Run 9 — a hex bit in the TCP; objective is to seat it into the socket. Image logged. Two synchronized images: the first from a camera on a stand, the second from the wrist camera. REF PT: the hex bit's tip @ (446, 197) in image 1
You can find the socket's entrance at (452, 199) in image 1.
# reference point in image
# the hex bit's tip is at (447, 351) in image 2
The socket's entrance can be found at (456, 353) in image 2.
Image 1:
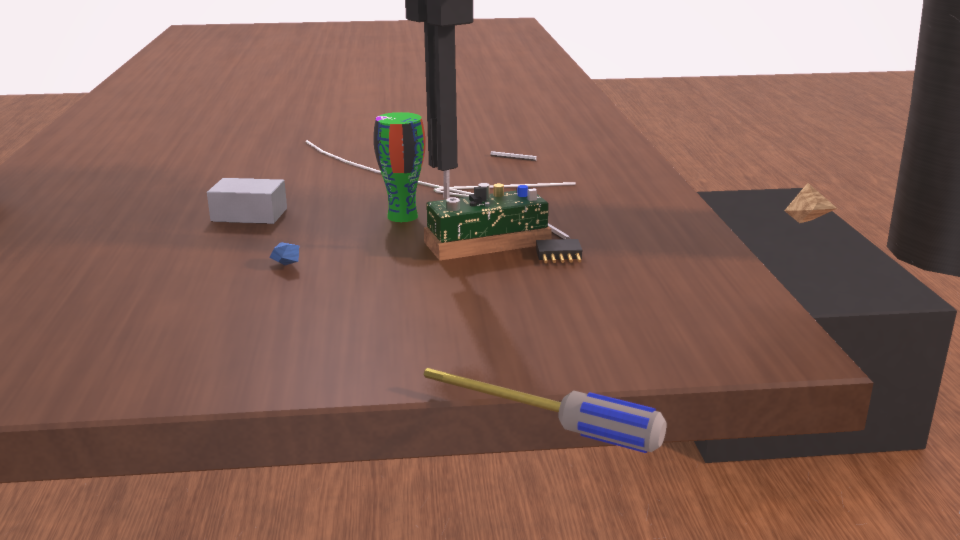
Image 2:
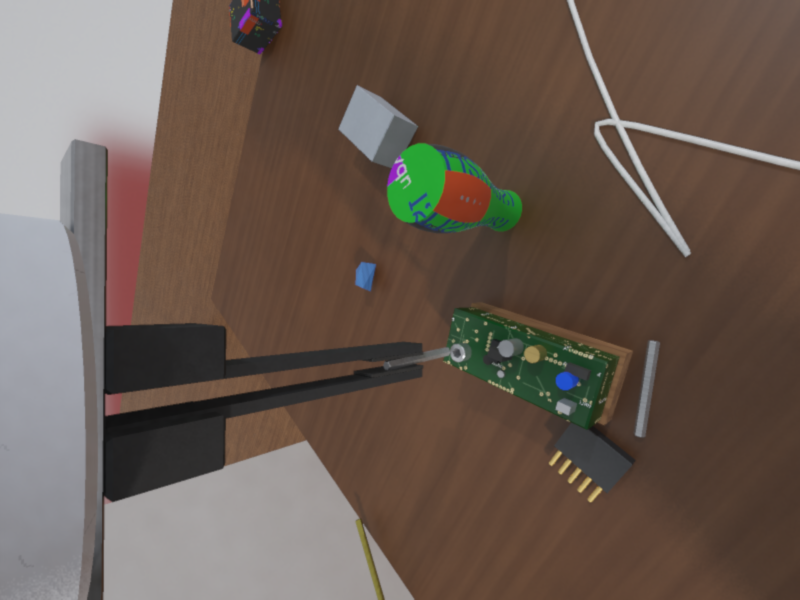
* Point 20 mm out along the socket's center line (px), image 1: (452, 168)
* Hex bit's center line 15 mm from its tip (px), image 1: (446, 174)
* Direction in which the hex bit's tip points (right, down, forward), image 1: [-0.01, 0.90, 0.44]
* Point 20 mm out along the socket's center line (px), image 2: (429, 358)
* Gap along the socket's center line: 1.9 mm
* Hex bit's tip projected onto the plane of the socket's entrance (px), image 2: (449, 350)
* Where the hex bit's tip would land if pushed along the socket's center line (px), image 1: (446, 200)
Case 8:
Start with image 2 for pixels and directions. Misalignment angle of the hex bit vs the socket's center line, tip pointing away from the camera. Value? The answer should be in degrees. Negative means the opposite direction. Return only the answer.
-1.3
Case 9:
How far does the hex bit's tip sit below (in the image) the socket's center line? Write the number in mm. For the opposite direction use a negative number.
-1.6
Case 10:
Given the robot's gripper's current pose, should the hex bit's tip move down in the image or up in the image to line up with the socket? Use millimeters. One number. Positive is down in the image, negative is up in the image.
1.6
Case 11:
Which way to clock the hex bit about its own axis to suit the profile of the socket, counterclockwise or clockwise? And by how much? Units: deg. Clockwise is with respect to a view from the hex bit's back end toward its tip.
Hard to tell from this view: somewhere between 20.0 deg clockwise and 13.0 deg counterclockwise. I'd look again from closer, or from another side.
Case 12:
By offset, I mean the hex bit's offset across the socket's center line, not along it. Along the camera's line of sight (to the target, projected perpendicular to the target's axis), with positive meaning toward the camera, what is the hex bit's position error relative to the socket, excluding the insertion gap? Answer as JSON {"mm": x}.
{"mm": -3.8}
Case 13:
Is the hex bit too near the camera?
No
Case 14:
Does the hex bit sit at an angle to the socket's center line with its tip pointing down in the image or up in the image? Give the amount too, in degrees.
Up, 1.9 deg
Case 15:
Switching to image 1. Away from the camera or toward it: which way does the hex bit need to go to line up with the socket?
away
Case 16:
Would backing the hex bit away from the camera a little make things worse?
No
